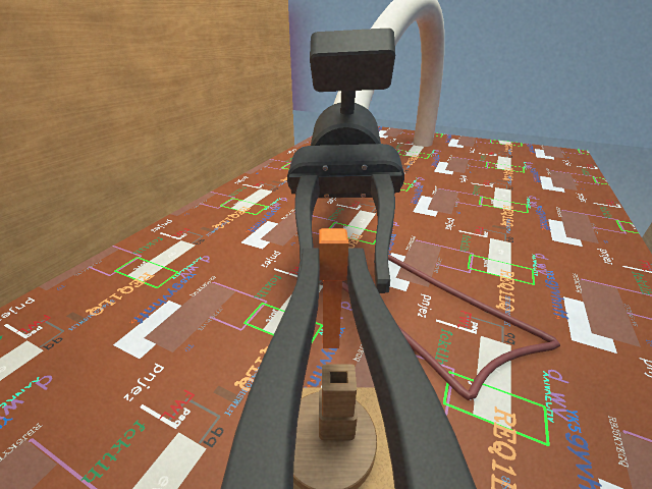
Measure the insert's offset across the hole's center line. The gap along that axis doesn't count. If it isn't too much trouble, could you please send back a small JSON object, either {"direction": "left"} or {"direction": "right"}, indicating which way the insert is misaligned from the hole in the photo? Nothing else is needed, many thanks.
{"direction": "left"}

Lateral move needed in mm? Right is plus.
5 mm

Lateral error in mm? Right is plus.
-5 mm

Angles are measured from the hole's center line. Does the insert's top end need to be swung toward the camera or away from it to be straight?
The top end needs to be swung toward the camera.

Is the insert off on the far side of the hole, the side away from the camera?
Yes
